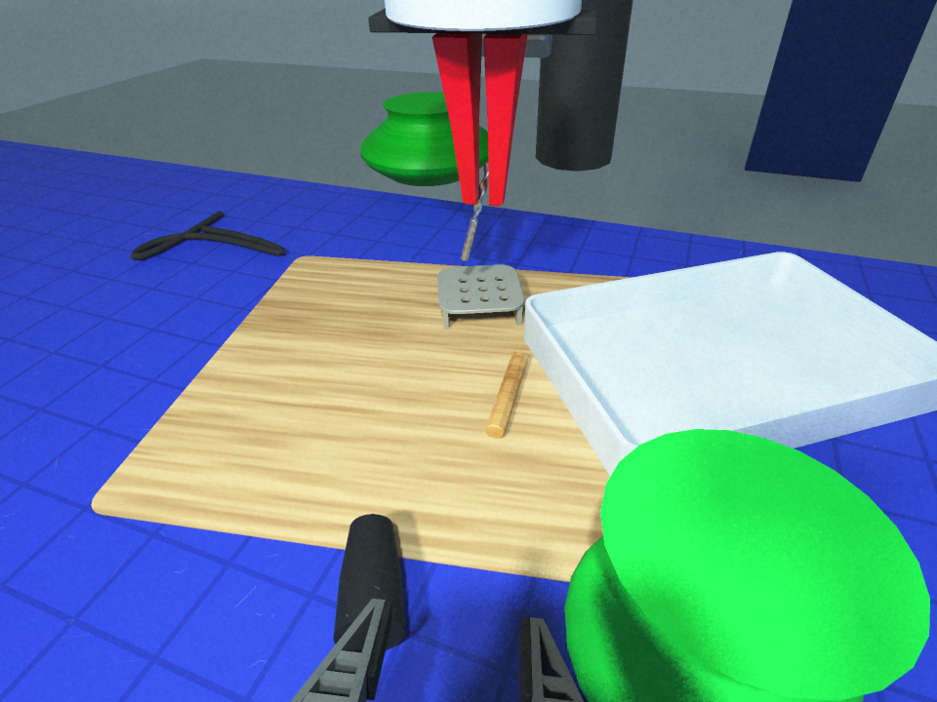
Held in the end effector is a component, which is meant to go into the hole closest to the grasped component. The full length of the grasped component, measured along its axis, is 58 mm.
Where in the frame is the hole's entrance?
x=464, y=289

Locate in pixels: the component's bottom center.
x=464, y=259

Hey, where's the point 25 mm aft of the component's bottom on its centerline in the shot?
x=474, y=220

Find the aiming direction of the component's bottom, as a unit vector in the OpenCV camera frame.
[-0.22, 0.74, 0.64]

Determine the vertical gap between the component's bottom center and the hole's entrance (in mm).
19.9 mm

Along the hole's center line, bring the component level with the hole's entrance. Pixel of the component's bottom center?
x=464, y=289

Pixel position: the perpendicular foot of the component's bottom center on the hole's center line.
x=463, y=260

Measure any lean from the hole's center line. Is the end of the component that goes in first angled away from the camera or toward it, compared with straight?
away

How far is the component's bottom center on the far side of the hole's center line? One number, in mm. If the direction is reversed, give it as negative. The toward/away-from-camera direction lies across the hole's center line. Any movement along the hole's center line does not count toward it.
+1.0
